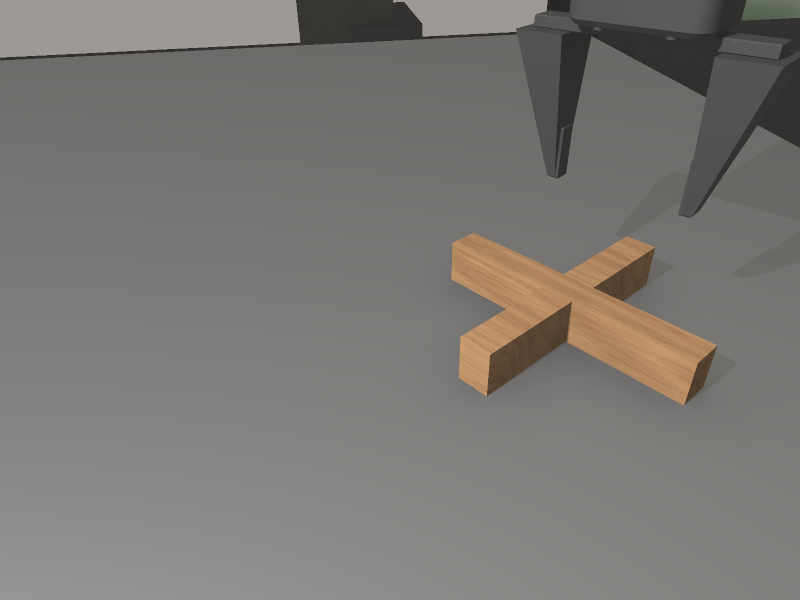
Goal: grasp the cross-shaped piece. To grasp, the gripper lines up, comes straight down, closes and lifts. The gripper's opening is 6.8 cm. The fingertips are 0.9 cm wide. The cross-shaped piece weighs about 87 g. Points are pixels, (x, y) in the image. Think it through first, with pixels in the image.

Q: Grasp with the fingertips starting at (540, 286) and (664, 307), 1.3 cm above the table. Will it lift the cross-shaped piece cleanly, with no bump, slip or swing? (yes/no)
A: Way in: a finger hits the cross-shaped piece at (541, 264).
Answer: no
